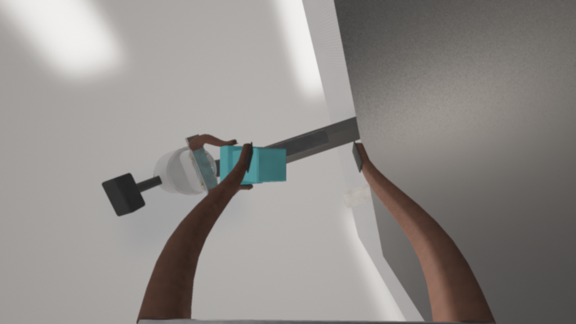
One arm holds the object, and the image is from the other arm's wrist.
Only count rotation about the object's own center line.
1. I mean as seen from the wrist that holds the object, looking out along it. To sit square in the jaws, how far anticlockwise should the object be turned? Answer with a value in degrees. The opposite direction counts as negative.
-21
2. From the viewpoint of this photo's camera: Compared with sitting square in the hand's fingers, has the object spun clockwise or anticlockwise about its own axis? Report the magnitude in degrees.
clockwise, 21°
